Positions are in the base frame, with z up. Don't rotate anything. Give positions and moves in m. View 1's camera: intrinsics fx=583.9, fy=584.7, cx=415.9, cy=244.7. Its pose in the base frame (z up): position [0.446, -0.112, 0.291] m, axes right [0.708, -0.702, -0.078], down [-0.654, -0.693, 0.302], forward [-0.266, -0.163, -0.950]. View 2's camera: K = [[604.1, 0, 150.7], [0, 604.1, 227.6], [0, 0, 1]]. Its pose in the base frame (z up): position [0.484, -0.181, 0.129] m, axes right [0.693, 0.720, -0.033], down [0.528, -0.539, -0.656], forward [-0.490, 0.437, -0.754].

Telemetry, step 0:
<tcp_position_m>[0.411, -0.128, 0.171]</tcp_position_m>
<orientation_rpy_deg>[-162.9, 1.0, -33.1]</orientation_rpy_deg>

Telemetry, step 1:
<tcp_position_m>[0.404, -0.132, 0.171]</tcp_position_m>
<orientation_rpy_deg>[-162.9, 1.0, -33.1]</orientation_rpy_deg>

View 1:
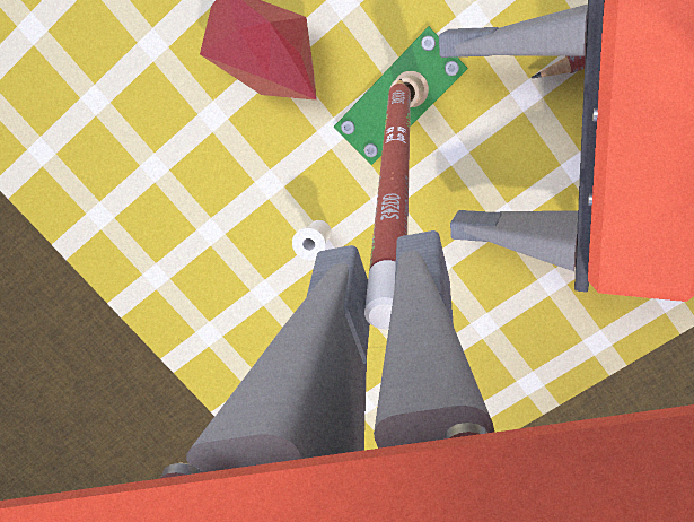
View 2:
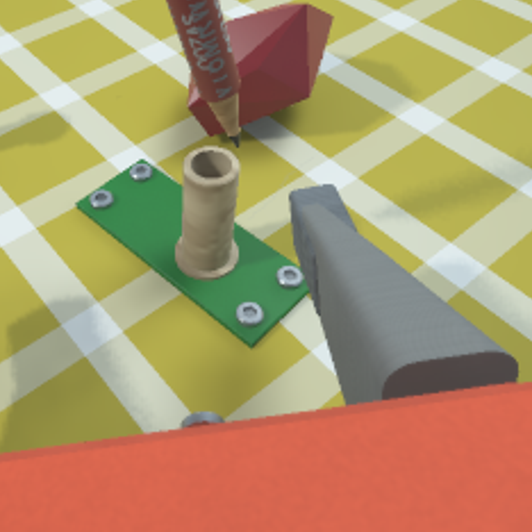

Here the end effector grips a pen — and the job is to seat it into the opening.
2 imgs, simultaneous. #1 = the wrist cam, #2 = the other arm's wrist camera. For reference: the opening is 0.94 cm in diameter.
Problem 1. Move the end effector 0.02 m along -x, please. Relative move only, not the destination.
[-0.020, 0.000, 0.000]
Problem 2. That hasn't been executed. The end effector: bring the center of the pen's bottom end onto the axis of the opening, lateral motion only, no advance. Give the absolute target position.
[0.401, -0.137, 0.171]
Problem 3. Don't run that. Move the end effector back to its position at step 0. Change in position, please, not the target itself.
[0.007, 0.004, 0.000]
